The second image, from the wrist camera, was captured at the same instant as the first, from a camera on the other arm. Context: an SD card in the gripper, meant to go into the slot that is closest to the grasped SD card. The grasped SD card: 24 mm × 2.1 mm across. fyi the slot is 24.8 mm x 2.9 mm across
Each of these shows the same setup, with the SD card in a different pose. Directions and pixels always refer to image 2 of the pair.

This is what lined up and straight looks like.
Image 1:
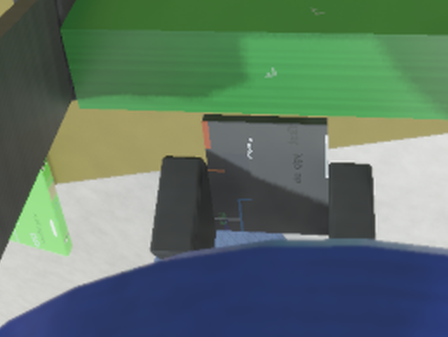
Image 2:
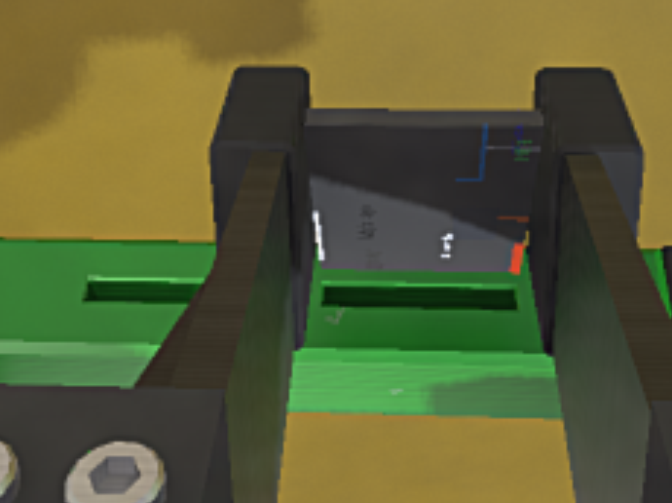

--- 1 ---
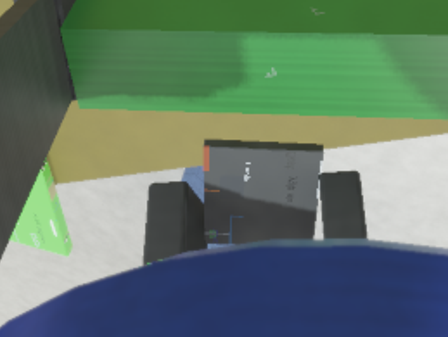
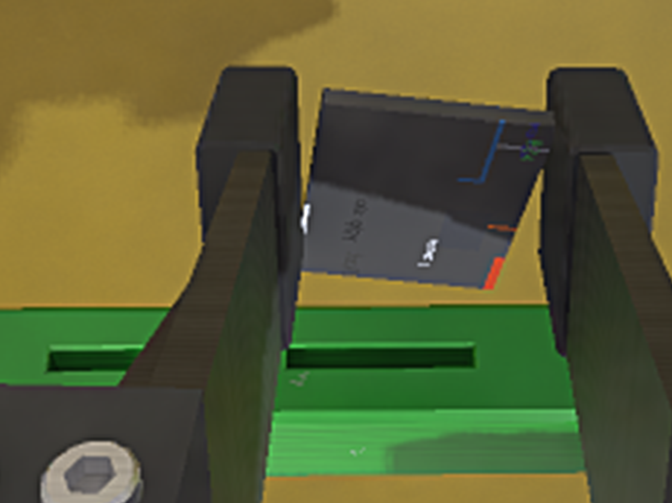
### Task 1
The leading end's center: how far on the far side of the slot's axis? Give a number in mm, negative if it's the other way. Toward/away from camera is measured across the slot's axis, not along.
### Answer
2
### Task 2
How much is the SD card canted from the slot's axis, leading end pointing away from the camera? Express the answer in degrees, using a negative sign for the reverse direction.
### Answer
-3
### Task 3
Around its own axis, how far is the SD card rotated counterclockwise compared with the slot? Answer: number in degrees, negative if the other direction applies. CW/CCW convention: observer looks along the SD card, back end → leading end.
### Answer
-4

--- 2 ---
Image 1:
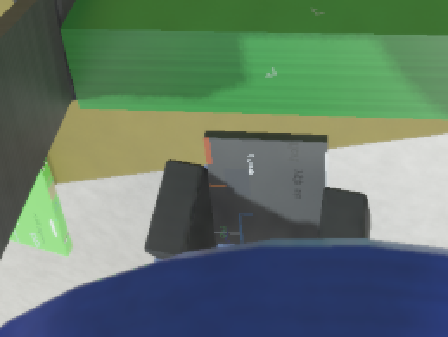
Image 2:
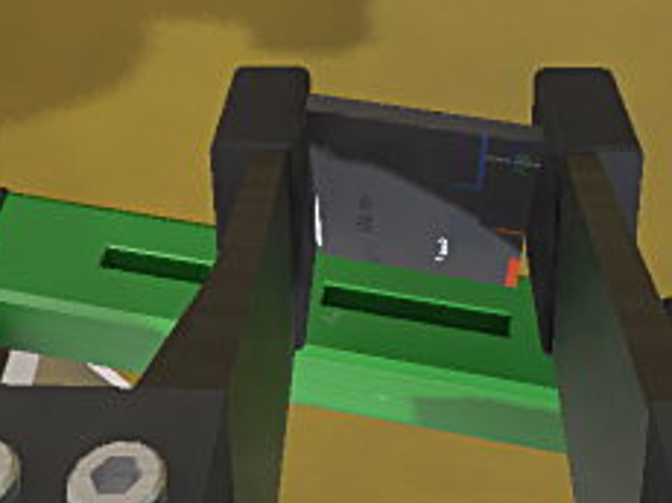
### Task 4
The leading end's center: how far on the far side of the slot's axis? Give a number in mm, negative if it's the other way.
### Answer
0
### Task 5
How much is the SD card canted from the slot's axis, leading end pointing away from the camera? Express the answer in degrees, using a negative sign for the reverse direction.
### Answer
0
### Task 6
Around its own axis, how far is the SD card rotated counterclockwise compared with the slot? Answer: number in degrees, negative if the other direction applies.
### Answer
0
